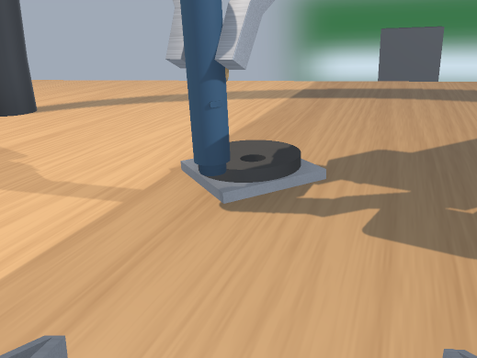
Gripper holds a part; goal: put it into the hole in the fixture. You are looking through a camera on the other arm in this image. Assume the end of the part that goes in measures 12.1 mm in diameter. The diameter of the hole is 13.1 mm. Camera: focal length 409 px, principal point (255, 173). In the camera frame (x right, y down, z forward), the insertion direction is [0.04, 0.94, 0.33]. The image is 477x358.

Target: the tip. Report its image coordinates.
(213, 171)
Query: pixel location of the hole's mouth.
(253, 157)
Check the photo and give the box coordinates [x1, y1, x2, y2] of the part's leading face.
[200, 167, 226, 176]
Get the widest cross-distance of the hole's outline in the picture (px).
25 px
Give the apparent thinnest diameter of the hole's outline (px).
7 px
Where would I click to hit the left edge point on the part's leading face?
(200, 172)
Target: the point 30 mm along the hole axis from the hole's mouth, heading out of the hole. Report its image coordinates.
(250, 99)
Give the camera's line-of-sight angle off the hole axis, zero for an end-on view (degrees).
73°
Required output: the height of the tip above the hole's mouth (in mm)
3.3 mm
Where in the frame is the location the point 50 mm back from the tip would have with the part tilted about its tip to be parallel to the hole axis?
(204, 54)
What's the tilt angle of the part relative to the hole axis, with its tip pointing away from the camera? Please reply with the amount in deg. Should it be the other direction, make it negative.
0
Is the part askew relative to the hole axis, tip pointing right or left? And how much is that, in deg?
0°
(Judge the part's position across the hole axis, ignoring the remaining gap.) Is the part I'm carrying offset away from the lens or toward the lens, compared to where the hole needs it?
It's offset toward the lens.
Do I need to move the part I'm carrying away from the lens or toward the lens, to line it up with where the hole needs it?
I need to move it away from the lens.
